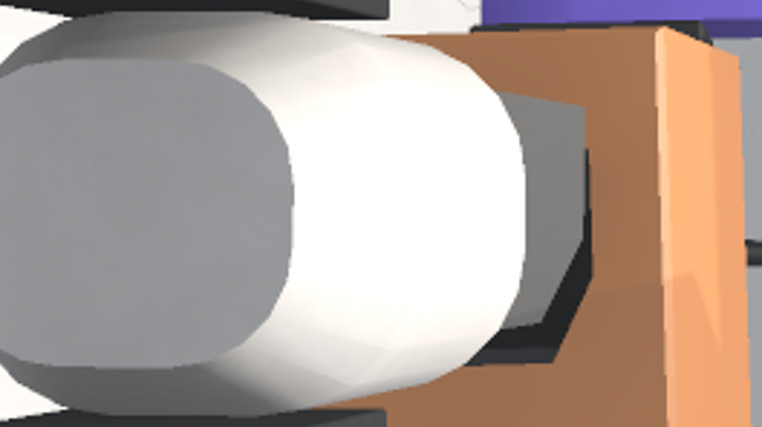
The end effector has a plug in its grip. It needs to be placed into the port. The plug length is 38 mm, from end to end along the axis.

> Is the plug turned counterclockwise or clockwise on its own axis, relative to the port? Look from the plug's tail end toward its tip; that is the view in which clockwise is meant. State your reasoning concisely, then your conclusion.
Across its tip, its midline runs from (442, 322) to (443, 106)
Matched to the port, that would run from (445, 322) to (439, 106)
So it's rolled about 2° clockwise
Final answer: Clockwise
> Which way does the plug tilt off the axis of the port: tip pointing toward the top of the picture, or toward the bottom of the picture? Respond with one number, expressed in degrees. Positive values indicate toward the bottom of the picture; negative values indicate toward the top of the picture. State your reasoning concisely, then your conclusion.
Tip at (442, 214)
30 mm back along its center line: (202, 213)
If it were straight, that would be at (238, 218)
The difference has a component of 6.8 px toward the top of the picture
At about 20.51 px/mm, that's 6.8 / 20.51 = 0.3 mm
Its tail end leans asin(0.3 / 30) = 1° that way, so its tip points toward the bottom of the picture
Final answer: 1
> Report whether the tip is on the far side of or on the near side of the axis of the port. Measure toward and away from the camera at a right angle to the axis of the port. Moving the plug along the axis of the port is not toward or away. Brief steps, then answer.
Tip at (442, 214), port at (450, 260)
Gap along the axis ≈ 5.8 mm
Pushed straight in, it lands at (471, 213)
Its miss has a component of 23.5 px to the near side
Scale that way ≈ 14.98 px/mm
Offset = 23.5 / 14.98 = 1.6 mm
Final answer: Near side
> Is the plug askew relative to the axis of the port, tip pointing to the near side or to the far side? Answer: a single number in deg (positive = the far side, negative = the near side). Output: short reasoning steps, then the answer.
Tip at (442, 214)
30 mm back along its center line: (202, 213)
If it were straight, that would be at (238, 218)
The difference has a component of 35.9 px to the far side
At about 20.68 px/mm, that's 35.9 / 20.68 = 1.7 mm
Its tail end leans asin(1.7 / 30) = 3° that way, so its tip points to the near side
Final answer: -3
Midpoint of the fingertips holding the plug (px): (238, 213)
